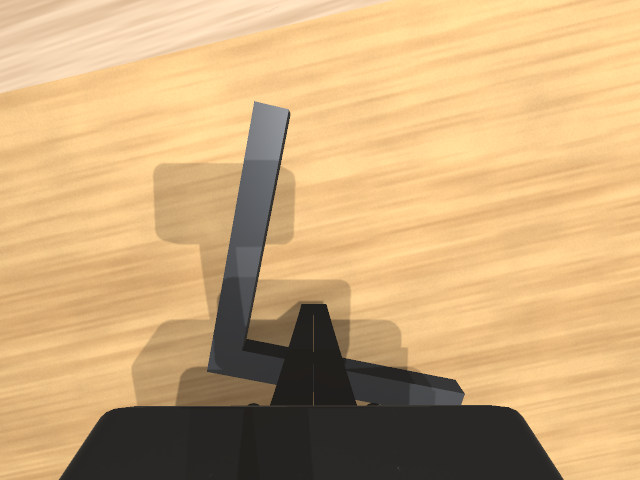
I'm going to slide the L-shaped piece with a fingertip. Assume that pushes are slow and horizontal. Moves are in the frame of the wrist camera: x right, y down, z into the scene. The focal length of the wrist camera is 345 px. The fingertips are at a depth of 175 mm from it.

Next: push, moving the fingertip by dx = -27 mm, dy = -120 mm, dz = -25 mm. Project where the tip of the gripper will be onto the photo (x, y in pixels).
[251, 51]

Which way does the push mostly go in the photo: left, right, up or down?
up

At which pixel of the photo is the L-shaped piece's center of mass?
[298, 311]

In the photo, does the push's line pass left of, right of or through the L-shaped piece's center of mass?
Right of it

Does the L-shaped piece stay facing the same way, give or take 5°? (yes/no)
no
